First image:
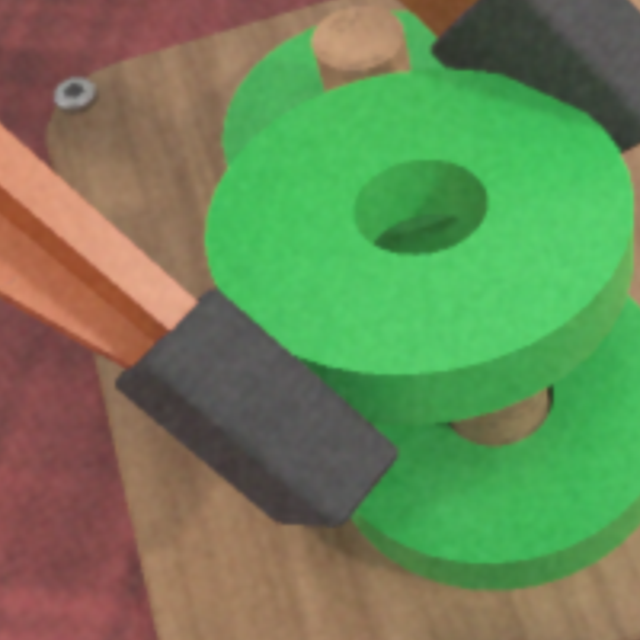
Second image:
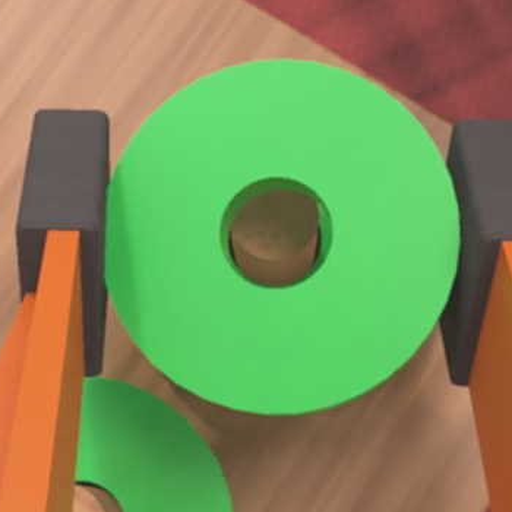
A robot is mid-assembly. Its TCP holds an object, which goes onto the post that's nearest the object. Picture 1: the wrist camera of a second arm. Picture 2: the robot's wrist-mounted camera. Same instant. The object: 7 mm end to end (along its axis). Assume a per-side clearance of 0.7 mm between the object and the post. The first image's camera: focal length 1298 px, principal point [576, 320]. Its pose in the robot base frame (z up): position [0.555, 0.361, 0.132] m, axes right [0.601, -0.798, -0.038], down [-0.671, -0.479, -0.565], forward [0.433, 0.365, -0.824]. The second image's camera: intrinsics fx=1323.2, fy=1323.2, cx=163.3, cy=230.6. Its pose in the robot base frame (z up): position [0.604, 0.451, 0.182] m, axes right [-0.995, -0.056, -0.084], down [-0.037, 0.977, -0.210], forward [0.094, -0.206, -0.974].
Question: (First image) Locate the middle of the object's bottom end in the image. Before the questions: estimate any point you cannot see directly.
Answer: [429, 260]
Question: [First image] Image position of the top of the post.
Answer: [485, 325]
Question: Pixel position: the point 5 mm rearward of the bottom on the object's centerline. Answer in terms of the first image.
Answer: [423, 223]
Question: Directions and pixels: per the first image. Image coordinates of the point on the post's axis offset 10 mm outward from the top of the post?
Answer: [475, 266]
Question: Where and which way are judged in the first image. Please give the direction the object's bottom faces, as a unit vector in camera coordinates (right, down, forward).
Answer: [0.03, 0.64, 0.76]
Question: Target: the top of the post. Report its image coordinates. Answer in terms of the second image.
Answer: [274, 215]
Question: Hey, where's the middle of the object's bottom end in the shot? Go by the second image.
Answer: [281, 243]
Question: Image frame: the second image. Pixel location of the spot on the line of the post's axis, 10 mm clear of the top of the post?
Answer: [273, 196]
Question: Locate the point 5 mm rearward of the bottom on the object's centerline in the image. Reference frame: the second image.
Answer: [277, 236]
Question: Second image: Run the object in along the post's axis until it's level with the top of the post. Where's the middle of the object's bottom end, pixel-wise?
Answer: [281, 256]
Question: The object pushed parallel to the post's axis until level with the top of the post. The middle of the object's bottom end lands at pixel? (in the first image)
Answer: [440, 309]
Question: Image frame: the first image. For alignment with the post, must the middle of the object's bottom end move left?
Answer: no
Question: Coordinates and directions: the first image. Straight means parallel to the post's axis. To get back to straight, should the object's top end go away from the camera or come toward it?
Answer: Toward
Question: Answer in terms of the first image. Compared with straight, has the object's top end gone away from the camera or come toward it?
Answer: Away
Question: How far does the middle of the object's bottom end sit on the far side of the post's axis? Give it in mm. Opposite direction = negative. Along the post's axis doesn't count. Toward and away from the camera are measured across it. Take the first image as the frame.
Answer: 3
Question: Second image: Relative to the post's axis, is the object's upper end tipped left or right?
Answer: left
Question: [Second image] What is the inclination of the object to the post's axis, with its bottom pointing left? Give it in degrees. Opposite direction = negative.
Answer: -5.1
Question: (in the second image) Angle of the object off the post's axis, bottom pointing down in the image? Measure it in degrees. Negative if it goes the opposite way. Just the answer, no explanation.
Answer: -2.7
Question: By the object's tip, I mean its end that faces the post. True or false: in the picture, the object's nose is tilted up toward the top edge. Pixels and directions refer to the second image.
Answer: True
